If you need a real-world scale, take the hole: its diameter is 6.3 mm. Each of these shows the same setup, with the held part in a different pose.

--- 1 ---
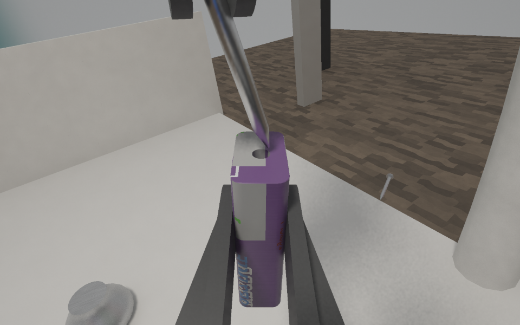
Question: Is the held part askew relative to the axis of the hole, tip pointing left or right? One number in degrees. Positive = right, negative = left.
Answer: 17.3

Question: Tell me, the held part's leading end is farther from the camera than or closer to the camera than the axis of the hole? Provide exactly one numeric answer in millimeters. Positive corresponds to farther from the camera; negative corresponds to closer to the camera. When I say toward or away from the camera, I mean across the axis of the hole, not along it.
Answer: 0.8

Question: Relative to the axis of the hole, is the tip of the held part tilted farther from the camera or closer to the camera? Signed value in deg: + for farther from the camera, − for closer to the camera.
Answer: 4.4

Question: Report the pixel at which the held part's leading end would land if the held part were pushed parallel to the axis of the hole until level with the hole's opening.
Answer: [268, 152]

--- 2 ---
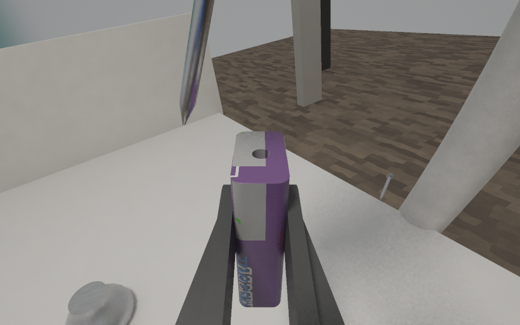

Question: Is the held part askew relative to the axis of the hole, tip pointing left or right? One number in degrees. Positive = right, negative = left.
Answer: -16.4

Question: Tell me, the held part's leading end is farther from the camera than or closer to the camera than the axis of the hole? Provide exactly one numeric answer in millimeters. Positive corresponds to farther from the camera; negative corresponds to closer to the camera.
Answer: 8.3

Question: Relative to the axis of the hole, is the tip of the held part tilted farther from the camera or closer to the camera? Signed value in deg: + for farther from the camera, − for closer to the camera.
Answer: -1.6

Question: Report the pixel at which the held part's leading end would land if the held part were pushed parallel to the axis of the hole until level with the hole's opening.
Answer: [187, 147]

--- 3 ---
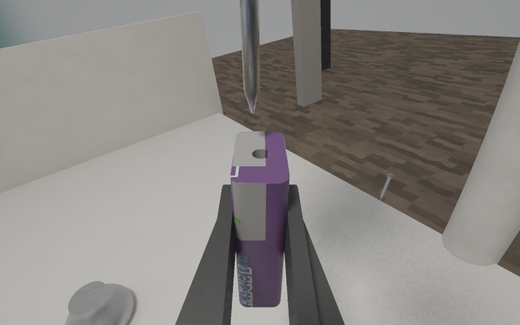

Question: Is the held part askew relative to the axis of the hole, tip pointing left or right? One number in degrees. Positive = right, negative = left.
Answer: 0.9

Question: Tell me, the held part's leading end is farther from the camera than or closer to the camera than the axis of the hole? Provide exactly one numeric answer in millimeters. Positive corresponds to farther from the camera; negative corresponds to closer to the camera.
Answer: 7.6

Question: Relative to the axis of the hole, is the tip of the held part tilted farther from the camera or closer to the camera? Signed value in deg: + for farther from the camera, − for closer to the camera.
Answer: -2.9

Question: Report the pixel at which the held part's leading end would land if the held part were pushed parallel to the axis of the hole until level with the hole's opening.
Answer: [253, 142]

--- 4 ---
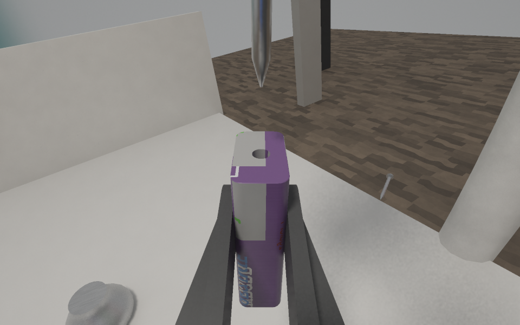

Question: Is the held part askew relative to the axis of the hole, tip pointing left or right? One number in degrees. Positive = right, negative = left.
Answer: 0.0

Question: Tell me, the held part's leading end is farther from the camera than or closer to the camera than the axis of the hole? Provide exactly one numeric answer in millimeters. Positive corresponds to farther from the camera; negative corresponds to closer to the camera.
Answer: 0.0

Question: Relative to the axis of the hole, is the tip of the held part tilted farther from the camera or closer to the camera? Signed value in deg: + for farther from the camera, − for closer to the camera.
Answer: 0.0

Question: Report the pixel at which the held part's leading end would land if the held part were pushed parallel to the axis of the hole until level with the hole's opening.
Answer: [261, 153]

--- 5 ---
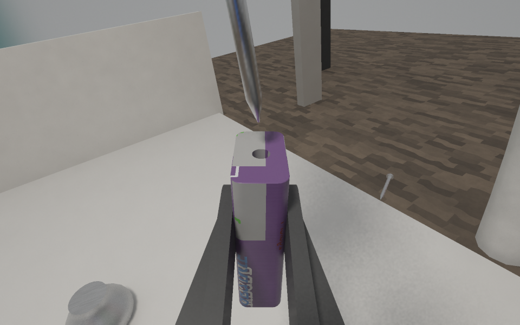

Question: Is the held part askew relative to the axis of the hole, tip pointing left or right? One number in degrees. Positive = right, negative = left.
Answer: 9.7

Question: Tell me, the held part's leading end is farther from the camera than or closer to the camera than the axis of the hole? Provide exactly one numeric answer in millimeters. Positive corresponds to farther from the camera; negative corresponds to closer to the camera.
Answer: 2.8

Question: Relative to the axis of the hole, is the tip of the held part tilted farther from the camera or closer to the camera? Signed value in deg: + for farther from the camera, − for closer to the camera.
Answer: -1.8

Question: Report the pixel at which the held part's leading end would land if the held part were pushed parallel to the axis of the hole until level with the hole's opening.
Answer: [258, 149]

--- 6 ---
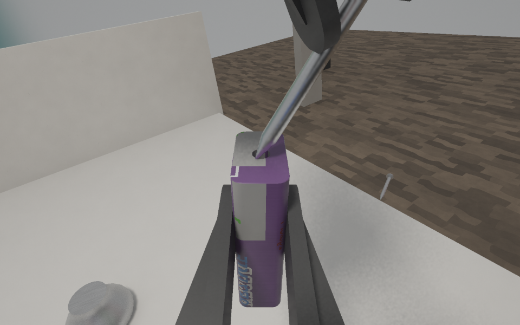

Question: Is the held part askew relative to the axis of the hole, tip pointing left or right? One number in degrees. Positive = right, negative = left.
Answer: -30.7

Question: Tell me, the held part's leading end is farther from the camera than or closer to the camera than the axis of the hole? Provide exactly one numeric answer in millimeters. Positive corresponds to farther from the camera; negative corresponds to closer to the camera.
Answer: -3.6

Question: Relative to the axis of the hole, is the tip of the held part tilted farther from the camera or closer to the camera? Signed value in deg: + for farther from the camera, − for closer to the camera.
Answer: -11.4

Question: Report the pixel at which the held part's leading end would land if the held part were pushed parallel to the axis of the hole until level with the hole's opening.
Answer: [256, 159]

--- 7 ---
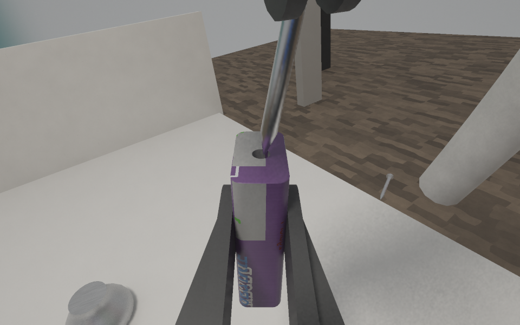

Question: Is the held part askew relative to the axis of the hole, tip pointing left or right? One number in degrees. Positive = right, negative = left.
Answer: -10.0

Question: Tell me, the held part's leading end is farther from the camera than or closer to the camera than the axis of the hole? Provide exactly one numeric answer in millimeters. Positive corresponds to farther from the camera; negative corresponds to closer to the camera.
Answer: -3.1

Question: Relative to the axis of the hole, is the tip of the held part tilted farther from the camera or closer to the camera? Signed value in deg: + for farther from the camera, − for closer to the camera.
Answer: -2.5

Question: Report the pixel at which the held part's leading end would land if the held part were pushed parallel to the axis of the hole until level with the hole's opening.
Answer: [264, 158]

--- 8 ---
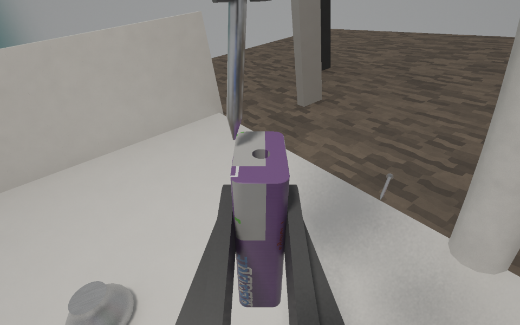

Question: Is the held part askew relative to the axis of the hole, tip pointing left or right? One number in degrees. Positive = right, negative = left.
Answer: -4.0

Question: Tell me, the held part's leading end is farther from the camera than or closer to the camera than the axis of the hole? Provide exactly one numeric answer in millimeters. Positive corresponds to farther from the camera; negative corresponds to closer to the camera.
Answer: 4.6

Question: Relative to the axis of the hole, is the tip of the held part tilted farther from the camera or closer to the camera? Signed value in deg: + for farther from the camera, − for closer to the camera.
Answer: -11.2

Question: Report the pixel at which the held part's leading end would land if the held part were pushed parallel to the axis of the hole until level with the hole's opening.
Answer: [234, 147]
